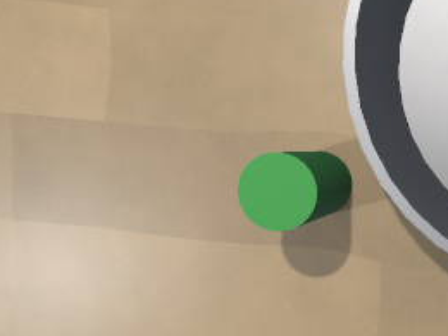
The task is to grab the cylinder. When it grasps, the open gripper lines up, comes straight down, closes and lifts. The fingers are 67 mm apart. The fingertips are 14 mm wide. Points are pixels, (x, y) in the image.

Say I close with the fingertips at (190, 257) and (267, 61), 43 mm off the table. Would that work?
No.
